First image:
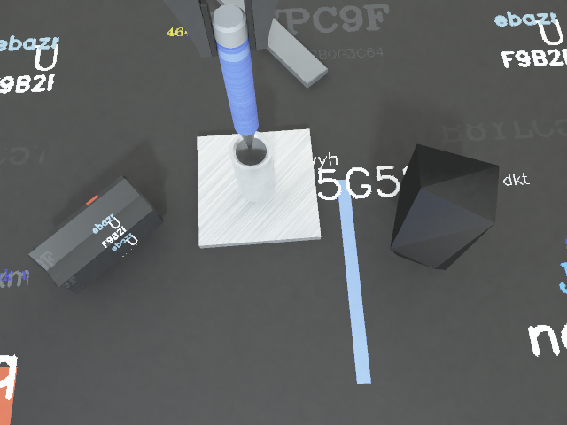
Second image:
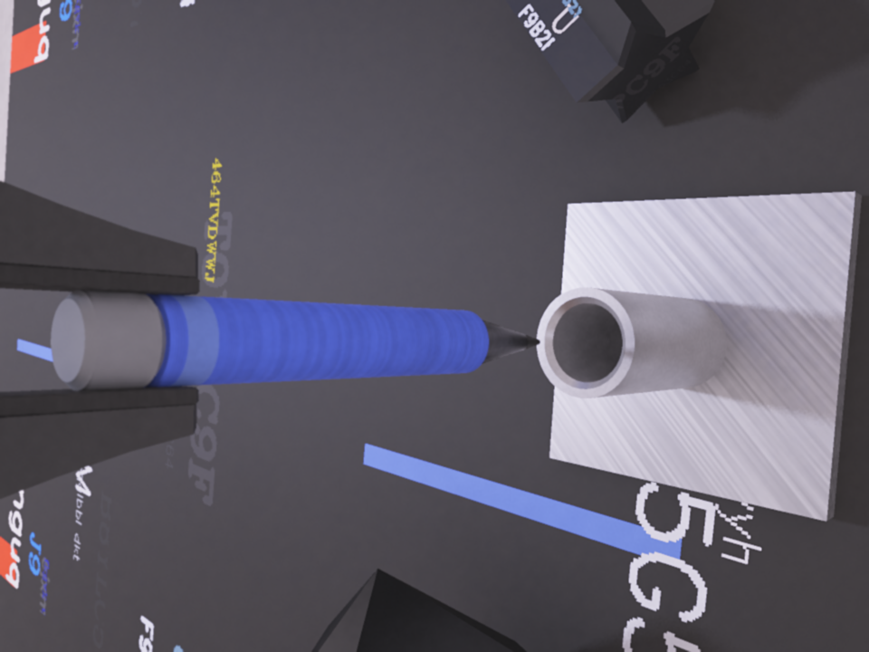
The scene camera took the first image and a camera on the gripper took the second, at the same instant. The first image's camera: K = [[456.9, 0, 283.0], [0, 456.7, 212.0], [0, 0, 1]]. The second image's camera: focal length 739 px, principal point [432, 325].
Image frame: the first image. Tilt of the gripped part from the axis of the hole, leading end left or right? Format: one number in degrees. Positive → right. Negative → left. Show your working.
Leading end at [250, 148]
50 mm back along its center line: [241, 93]
If it were straight, that would be at [241, 93]
The difference has a component of 0.0 px right
At about 2.43 px/mm, that's 0.0 / 2.43 = 0.0 mm
Its rear end leans asin(0.0 / 50) = 0° that way
Answer: 0
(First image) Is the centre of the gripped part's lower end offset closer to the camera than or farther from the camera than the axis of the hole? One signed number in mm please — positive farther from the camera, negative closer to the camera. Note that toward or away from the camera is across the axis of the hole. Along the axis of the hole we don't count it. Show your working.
The first image: leading end at [250, 148], hole at [250, 150]
The second image: leading end at [538, 341], hole at [583, 342]
Let g be the gap along the axis, d the offset away from the first image's camera, and s the offset to the right in the first image
s ≈ -0.2 mm
In the first image it looks 1.0 mm out along the axis: 0.45 g + 0.89 d = 1.0
In the second image it looks 9.1 mm out along the axis: 0.51 g - 0.86 d - 0.01 s = 9.1
Solving: g = 10.7 mm, d = -4.3 mm
Answer: -4.3
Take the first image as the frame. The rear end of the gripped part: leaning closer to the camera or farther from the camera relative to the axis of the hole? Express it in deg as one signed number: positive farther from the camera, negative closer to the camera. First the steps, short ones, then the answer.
If it were straight, the gripped part would be seen about 27° from end-on
It's seen about 27° from end-on
Its rear end leans 27 - 27 = 0°
Answer: 0
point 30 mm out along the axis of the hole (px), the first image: [246, 121]
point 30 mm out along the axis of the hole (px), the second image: [497, 342]
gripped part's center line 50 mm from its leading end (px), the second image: [356, 341]
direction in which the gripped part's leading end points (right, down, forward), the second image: [0.67, 0.02, 0.74]
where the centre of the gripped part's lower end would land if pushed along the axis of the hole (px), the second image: [565, 342]
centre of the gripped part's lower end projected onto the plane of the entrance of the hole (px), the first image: [251, 157]
